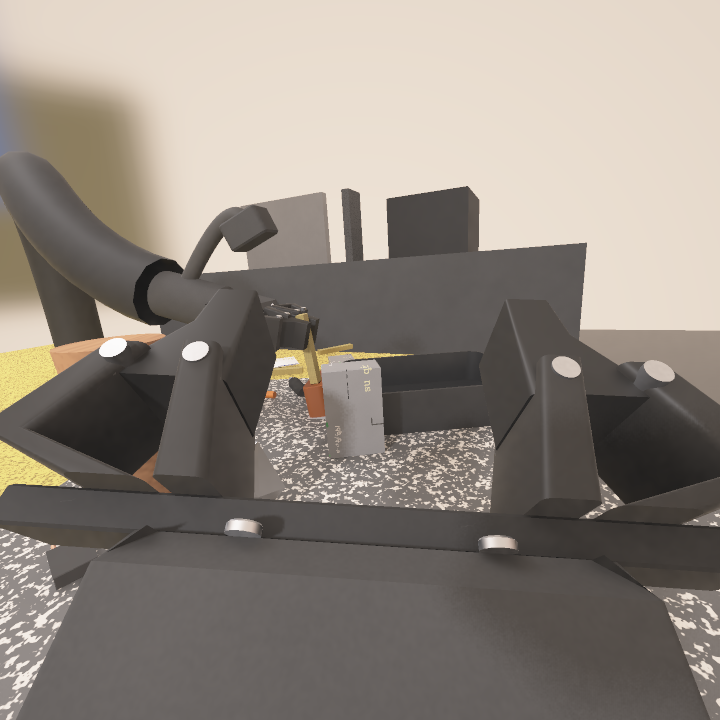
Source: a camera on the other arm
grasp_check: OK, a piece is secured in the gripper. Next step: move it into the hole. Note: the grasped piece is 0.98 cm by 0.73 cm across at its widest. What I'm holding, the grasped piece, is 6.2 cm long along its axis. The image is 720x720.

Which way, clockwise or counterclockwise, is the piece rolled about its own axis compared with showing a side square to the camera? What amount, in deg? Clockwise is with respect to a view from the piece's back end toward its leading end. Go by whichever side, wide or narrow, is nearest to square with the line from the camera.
Hard to tell from this view: somewhere between 33 deg clockwise and 11 deg counterclockwise. I'd look again from closer, or from another side.
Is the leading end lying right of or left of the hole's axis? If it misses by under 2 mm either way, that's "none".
none
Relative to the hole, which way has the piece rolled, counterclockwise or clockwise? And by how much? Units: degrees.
Unclear from this view: probably between 44 deg clockwise and 1 deg clockwise. A closer look or another angle would help.
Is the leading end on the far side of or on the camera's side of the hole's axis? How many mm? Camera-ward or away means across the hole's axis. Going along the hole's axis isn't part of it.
Hard to tell from this view: probably between 10.0 mm to the camera's side and 6.0 mm to the far side. A closer look or another angle would help.
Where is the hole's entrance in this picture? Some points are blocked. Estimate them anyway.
[316, 382]
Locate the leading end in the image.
[316, 381]
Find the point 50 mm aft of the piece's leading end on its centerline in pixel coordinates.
[304, 328]
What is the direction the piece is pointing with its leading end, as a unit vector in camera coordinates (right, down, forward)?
[0.17, 0.95, 0.26]
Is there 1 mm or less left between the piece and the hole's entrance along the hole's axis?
Yes
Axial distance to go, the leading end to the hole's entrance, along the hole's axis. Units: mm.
0.4 mm
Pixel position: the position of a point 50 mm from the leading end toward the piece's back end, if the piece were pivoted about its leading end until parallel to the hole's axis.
[304, 328]
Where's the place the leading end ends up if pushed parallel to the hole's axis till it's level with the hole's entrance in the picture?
[316, 382]
